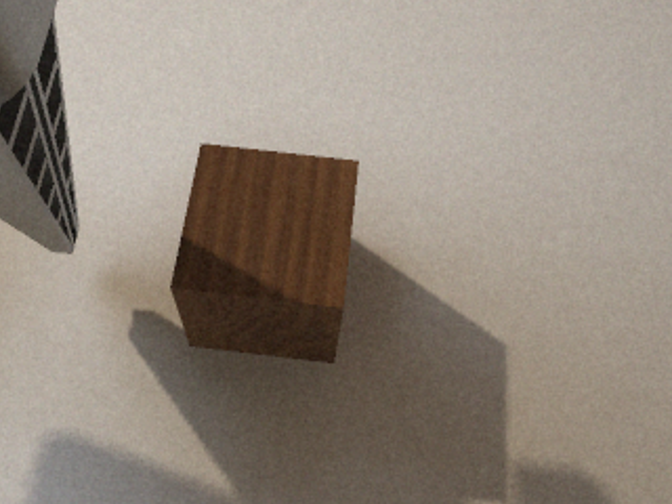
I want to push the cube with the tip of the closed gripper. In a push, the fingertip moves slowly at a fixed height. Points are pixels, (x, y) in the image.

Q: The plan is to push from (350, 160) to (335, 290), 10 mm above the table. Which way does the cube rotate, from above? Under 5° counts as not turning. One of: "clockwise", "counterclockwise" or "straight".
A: clockwise
